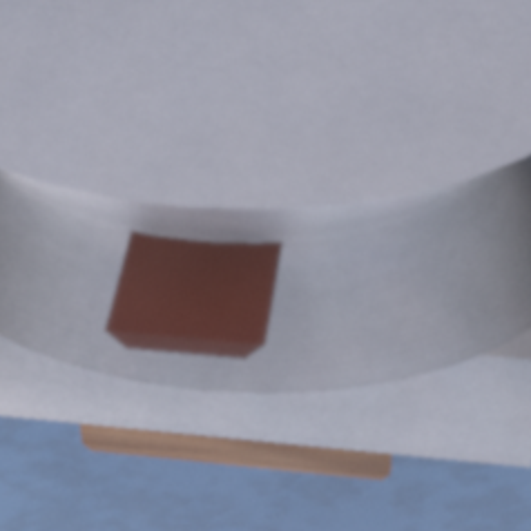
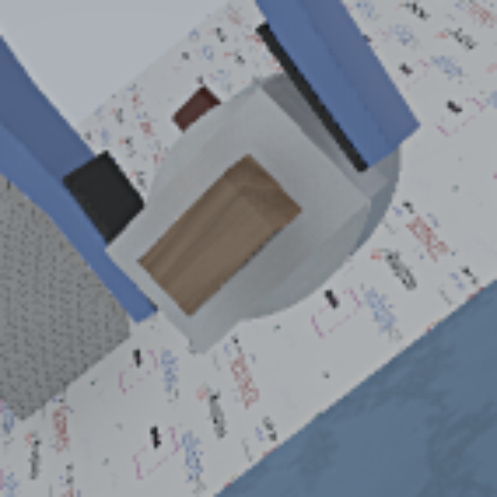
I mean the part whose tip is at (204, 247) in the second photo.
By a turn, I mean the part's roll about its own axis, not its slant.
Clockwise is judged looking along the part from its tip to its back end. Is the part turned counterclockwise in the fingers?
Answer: Yes

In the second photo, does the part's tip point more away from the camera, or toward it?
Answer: Toward

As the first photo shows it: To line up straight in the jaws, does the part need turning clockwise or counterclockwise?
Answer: Counterclockwise

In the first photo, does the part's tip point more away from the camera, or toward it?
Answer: Away

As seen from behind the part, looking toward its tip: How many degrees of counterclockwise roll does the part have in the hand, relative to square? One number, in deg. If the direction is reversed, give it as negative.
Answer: -9
